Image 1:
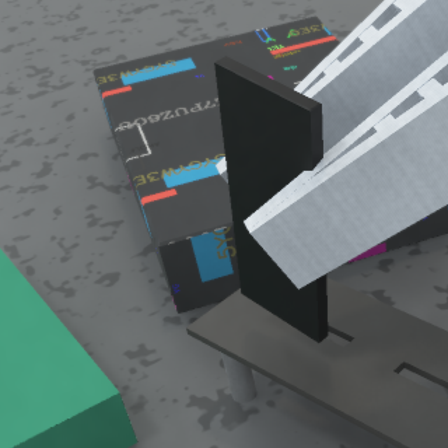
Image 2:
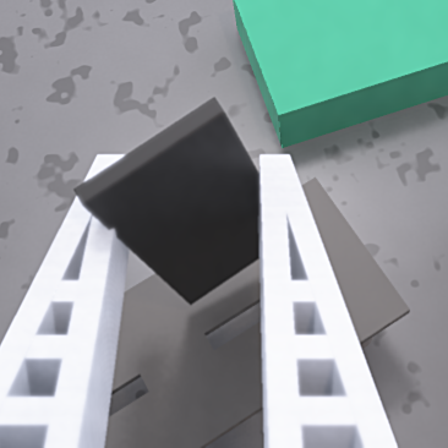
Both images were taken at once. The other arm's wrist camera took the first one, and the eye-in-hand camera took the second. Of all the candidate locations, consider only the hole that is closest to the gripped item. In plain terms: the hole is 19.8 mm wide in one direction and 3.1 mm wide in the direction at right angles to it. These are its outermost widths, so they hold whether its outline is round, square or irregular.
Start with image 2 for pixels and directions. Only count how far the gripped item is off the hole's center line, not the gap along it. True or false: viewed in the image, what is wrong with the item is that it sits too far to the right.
False
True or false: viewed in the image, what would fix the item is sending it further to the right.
True
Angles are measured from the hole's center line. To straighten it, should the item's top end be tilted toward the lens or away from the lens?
Away from the lens, 2 degrees.
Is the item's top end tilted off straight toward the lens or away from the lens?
Toward the lens, 2 degrees.
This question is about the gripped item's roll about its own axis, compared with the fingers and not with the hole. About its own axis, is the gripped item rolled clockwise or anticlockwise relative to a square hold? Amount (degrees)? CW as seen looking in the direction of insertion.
31° anticlockwise
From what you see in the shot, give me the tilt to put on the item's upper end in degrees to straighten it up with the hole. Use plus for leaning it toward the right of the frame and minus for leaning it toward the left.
8°
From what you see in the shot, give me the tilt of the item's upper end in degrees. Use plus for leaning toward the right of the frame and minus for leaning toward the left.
-8°
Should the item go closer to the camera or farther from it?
Closer
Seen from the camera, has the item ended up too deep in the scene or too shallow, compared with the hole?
Too deep
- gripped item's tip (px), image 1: [283, 315]
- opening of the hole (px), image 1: [309, 323]
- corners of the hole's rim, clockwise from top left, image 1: [266, 309], [277, 301], [355, 338], [343, 347]
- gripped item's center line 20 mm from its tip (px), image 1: [277, 228]
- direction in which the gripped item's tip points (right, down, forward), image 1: [-0.02, 0.67, 0.74]
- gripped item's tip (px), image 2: [239, 264]
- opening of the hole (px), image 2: [263, 307]
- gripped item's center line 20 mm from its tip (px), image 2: [207, 224]
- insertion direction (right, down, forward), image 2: [0.09, 0.57, 0.82]
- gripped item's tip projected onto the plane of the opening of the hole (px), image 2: [242, 277]
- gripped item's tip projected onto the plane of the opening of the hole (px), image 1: [289, 341]
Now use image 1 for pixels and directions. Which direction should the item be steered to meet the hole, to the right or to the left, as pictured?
It should be steered to the right.
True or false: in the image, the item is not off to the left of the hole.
False
